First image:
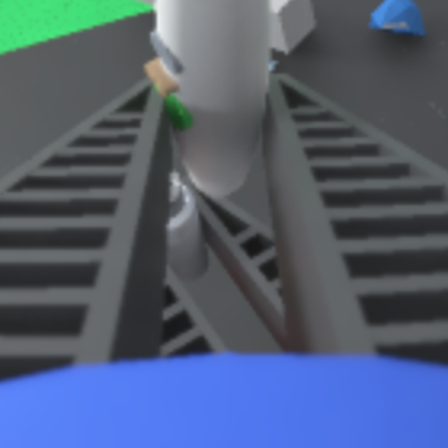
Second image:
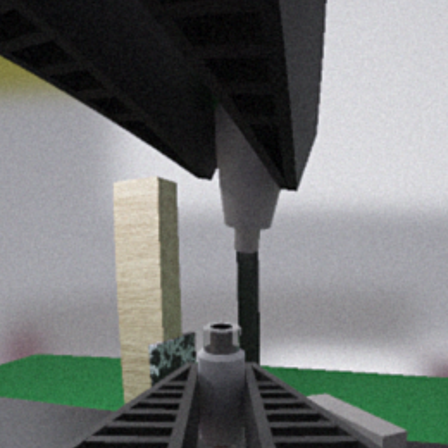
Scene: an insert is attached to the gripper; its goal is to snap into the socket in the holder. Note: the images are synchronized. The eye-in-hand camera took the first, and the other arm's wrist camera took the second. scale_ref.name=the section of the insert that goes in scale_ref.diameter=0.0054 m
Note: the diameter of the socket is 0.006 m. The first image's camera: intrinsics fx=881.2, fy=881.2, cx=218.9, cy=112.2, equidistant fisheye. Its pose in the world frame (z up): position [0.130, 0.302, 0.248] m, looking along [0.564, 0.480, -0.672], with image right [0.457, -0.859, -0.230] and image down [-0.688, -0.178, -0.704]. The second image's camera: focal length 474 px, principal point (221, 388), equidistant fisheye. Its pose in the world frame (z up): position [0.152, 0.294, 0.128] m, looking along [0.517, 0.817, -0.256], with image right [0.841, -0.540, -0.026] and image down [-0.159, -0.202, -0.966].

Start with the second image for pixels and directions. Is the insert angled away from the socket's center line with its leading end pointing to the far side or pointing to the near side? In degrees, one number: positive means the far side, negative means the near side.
9

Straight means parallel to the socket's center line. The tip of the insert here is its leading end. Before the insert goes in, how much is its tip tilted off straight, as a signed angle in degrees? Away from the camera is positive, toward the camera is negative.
+9°

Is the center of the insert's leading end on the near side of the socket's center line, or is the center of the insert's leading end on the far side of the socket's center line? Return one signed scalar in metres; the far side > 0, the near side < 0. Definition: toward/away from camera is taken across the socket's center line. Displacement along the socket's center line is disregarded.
-0.0233

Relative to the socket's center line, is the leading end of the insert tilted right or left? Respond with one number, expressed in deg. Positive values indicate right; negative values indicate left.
-3

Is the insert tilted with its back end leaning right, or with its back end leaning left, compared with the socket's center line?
Right
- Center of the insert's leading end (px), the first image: (219, 185)
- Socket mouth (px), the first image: (158, 185)
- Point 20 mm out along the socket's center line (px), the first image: (140, 129)
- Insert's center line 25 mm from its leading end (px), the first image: (216, 111)
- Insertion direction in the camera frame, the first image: [0.13, 0.62, 0.77]
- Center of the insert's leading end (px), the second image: (246, 249)
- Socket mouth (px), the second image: (221, 326)
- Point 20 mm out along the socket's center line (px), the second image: (221, 253)
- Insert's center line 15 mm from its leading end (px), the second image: (250, 179)
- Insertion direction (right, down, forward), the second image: [0.00, 0.91, 0.41]
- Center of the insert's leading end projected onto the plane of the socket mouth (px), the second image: (244, 356)
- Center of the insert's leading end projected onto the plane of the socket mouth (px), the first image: (234, 251)

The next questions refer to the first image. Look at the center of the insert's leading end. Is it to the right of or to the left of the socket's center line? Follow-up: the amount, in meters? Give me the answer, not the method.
Right, 0.0115 m

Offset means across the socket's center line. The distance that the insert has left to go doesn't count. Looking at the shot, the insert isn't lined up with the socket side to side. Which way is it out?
Right

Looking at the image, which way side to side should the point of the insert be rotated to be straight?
Right

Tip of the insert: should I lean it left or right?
Right.
